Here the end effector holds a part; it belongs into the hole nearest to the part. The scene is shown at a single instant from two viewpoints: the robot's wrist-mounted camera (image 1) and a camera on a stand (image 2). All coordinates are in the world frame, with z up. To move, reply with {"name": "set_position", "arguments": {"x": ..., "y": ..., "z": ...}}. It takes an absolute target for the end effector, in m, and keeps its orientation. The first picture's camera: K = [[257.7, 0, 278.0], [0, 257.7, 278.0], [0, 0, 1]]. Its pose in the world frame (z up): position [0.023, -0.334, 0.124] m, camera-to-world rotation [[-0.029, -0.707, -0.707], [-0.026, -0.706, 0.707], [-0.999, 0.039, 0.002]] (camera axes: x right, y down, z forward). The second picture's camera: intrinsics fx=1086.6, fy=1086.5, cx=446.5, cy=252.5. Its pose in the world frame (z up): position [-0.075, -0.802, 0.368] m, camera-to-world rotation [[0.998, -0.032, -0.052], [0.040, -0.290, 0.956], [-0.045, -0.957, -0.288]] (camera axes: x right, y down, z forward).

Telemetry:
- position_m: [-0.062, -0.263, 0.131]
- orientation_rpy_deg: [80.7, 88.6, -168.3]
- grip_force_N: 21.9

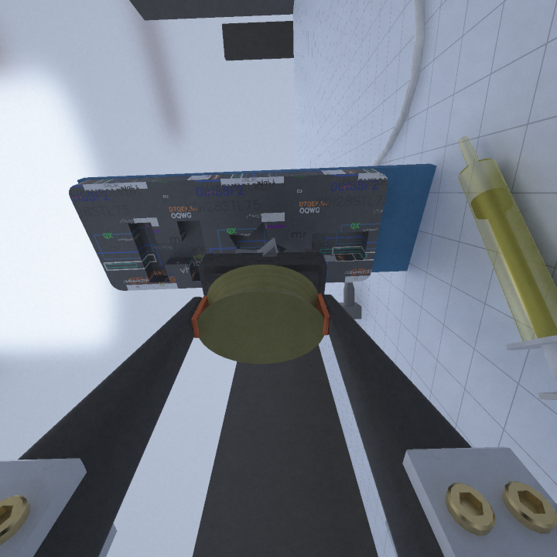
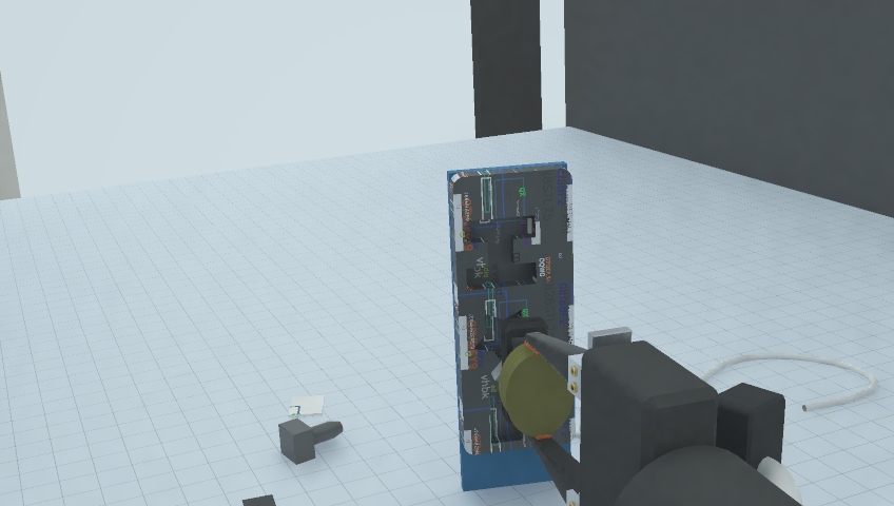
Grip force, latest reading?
21.9 N
